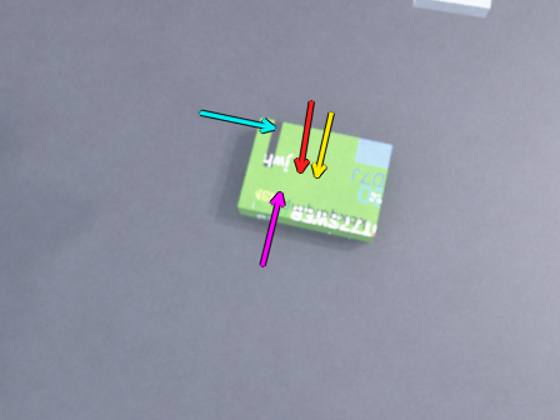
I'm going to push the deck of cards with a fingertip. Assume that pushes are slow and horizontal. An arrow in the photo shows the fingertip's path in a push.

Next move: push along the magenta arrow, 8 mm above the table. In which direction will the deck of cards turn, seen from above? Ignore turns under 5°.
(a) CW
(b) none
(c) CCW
a
